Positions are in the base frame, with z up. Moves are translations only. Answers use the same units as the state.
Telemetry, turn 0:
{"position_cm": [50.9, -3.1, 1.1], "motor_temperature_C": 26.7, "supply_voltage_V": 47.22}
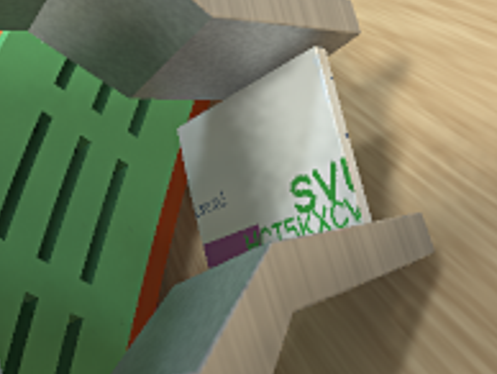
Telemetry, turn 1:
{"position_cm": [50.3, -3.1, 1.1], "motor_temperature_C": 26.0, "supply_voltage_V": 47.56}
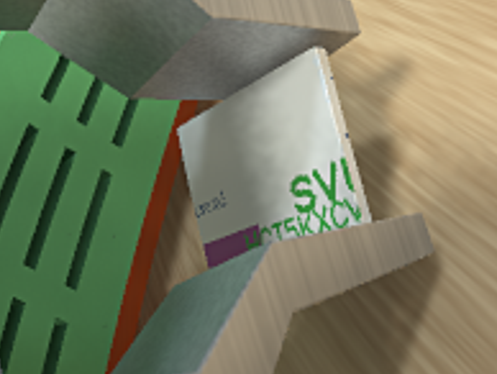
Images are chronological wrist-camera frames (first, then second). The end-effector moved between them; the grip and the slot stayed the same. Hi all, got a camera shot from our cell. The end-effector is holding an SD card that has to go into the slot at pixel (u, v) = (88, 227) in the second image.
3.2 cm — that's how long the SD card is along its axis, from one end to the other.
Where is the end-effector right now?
[50.3, -3.1, 1.1]
